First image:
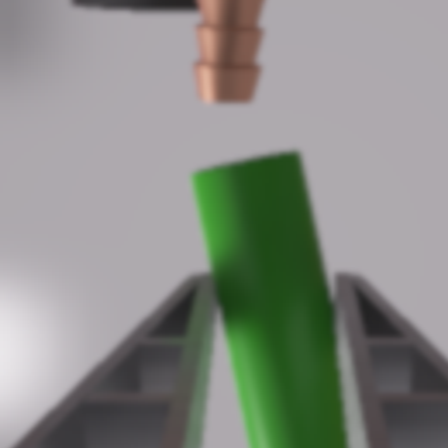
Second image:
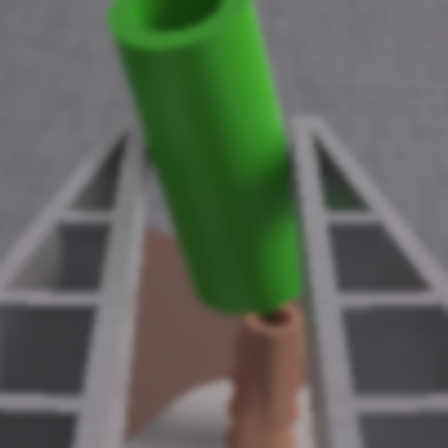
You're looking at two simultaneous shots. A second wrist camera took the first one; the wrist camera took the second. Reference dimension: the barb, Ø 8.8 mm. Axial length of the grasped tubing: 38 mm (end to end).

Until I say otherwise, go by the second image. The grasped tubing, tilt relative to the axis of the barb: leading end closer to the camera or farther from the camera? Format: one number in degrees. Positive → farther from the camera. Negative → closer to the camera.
15

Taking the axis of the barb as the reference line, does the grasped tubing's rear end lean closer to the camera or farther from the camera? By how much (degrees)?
15° closer
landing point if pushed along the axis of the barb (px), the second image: (248, 326)
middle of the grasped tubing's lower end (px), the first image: (245, 162)
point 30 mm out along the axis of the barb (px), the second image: (295, 83)
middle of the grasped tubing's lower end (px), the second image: (253, 272)
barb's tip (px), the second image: (273, 316)
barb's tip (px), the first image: (225, 99)

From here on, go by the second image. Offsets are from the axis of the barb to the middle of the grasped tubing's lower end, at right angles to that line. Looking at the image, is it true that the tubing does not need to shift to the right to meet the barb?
No

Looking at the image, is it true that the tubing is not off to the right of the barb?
Yes
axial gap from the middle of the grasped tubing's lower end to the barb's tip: 7.4 mm
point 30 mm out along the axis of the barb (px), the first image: (213, 326)
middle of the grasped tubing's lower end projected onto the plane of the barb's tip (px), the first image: (248, 103)
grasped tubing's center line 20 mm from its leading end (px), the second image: (216, 140)

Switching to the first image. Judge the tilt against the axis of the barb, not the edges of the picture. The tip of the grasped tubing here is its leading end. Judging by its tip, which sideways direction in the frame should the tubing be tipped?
Right
